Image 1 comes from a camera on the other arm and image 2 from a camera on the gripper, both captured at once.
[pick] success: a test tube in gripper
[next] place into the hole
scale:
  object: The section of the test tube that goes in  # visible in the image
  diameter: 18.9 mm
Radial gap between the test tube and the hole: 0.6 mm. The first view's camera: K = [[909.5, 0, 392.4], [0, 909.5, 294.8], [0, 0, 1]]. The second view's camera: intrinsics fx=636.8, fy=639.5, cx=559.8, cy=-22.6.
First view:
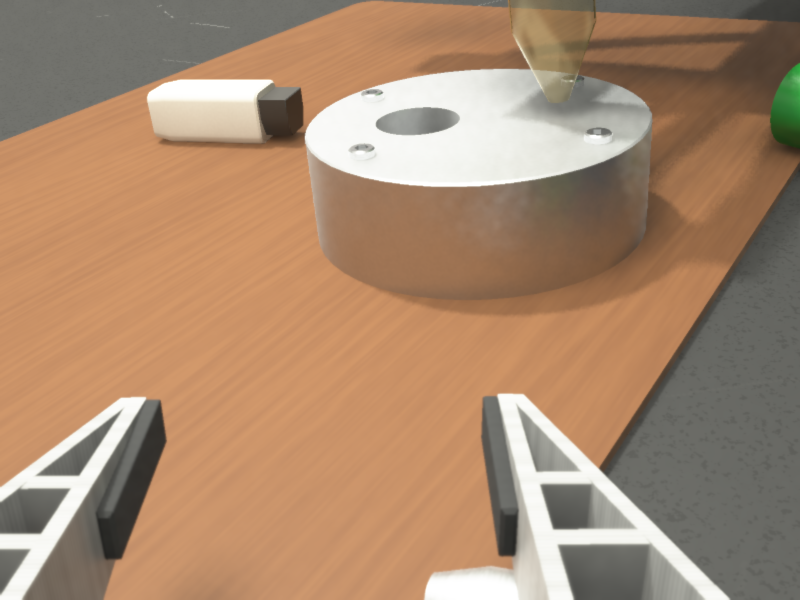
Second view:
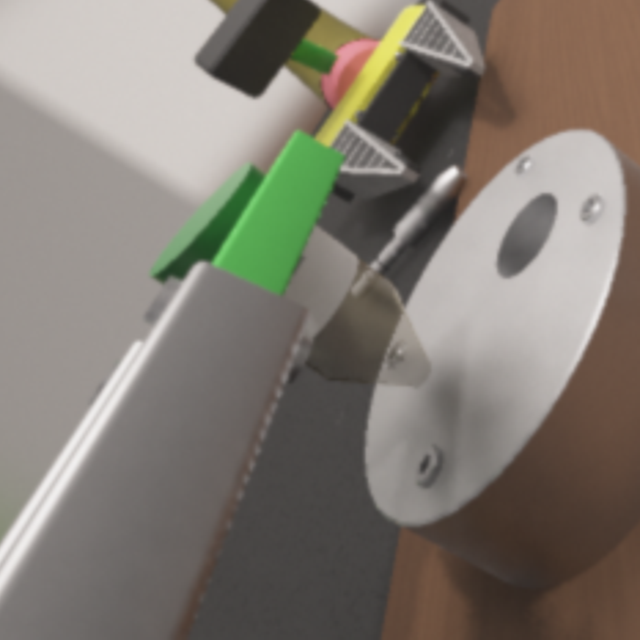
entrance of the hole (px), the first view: x=417, y=120
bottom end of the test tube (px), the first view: x=558, y=99
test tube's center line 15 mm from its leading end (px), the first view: x=553, y=34
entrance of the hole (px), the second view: x=526, y=233
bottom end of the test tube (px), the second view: x=423, y=374
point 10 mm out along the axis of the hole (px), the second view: x=491, y=208
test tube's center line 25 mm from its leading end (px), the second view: x=327, y=305
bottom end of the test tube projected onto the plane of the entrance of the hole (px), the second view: x=432, y=380
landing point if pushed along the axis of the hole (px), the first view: x=558, y=109
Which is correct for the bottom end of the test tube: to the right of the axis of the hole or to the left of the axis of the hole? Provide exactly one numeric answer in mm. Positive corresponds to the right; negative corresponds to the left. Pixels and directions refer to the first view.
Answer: 33
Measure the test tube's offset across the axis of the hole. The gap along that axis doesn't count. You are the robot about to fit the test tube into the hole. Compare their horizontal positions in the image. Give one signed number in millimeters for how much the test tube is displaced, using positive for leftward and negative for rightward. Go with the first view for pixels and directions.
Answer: -33 mm
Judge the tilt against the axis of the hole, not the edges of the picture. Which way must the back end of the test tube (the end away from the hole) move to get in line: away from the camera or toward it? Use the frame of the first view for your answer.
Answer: Toward it
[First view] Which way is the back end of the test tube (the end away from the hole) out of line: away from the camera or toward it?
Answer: Away from the camera
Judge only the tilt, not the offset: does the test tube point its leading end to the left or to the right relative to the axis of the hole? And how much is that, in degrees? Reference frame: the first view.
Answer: 4 deg right
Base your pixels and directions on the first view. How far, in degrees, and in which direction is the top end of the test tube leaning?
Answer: 4° to the left
